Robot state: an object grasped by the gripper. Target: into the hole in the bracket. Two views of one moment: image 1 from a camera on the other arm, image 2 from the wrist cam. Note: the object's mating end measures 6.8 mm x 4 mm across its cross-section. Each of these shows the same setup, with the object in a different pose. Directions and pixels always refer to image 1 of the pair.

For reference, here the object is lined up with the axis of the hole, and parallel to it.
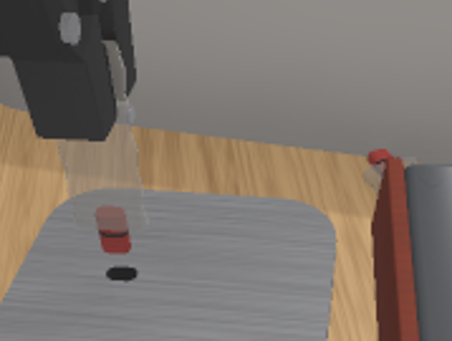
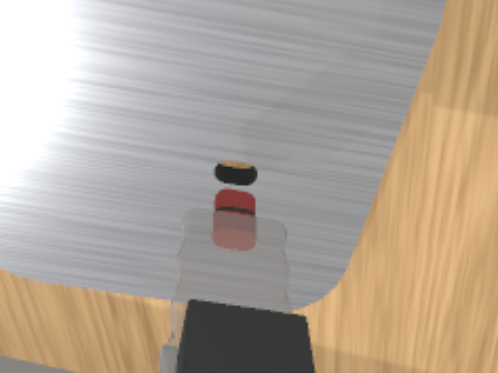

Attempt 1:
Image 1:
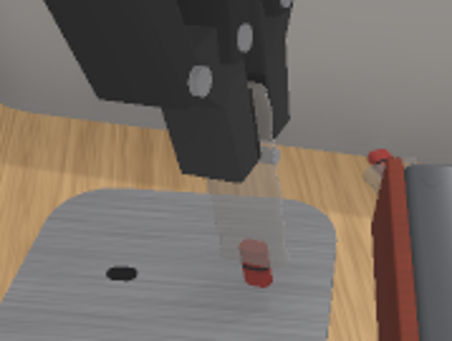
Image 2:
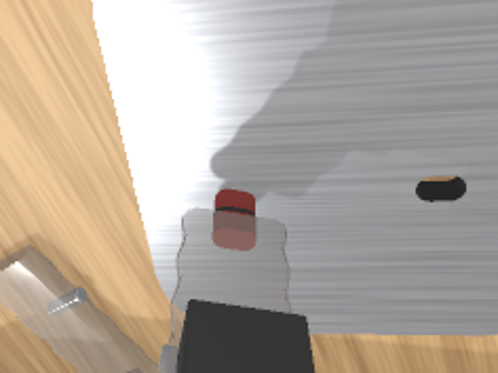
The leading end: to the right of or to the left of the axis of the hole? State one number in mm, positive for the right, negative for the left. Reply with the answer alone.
31.6

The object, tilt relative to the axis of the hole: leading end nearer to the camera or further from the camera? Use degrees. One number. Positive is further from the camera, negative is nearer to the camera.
-2

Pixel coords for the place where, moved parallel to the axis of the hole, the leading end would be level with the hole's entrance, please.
(258, 282)

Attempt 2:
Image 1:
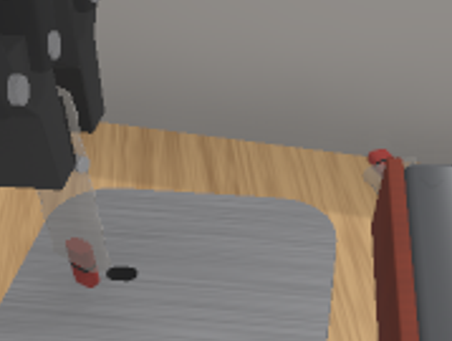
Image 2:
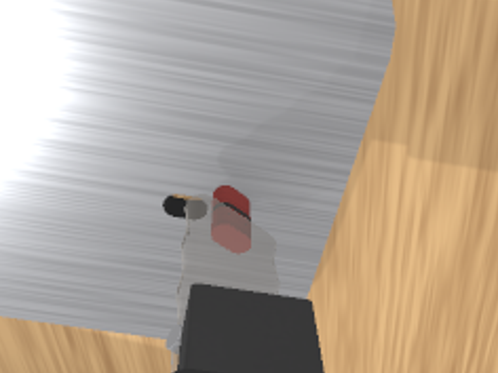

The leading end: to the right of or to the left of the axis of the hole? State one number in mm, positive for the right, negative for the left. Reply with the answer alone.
-8.1

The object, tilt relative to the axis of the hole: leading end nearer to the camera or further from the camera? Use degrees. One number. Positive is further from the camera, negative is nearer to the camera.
0

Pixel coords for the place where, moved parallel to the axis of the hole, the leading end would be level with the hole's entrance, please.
(87, 281)

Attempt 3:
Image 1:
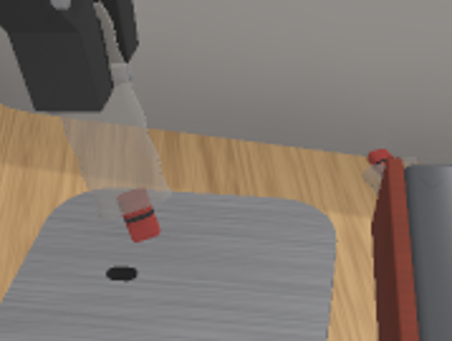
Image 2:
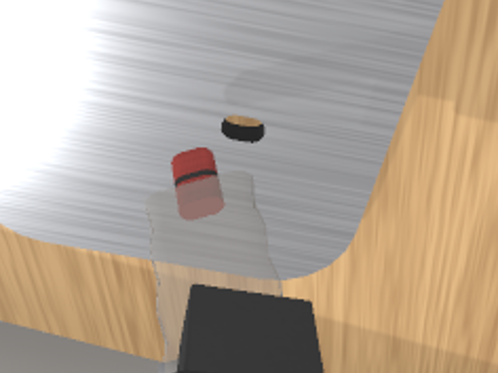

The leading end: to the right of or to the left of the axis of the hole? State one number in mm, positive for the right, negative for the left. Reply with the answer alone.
7.1

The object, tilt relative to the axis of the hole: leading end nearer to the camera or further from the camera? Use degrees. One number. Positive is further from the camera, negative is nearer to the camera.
-15

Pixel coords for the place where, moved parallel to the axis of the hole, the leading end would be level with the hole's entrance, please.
(153, 276)

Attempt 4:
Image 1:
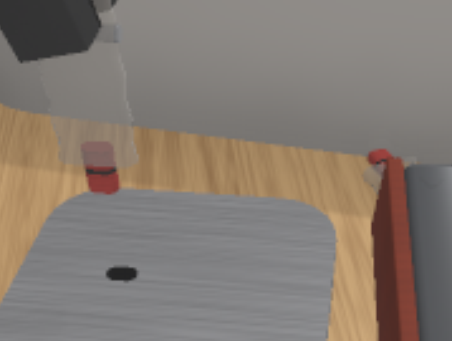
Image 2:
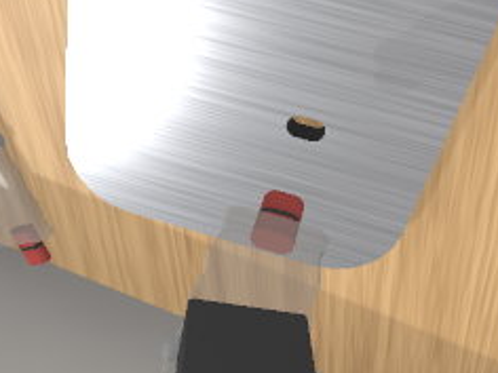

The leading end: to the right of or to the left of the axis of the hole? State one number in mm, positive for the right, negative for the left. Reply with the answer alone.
-0.1

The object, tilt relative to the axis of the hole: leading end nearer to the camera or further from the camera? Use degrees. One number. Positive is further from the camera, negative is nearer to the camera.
0

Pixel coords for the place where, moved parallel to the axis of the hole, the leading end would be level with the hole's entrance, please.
(121, 273)

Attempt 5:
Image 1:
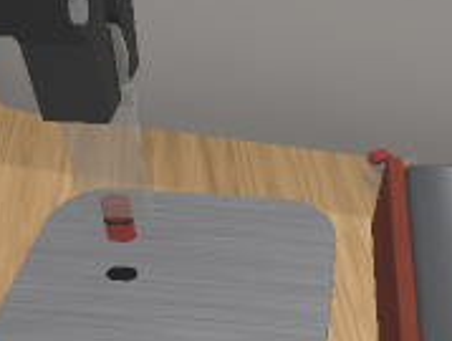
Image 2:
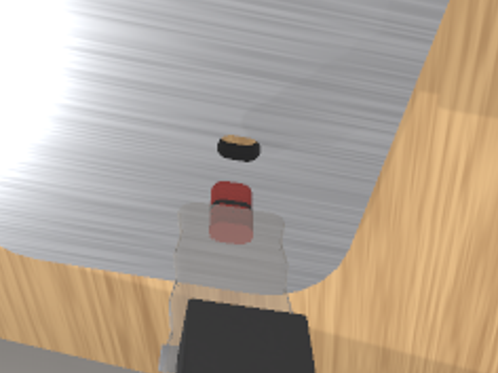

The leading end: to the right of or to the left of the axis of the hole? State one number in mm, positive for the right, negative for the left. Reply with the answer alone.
1.7

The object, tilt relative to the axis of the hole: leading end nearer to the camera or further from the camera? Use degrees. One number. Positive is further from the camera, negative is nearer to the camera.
-2

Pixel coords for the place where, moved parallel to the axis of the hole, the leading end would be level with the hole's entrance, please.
(127, 265)
